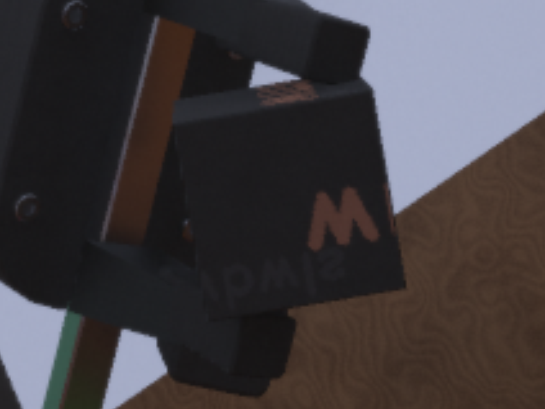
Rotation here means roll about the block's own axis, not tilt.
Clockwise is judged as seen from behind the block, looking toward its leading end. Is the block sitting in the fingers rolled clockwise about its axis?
yes

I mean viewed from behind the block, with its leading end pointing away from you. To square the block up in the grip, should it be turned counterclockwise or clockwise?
counterclockwise

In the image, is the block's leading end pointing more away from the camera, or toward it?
toward

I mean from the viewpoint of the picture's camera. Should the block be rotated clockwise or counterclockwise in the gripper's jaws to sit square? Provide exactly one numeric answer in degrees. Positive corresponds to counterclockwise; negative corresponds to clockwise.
-24

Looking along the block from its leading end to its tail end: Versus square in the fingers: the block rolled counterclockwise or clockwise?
counterclockwise
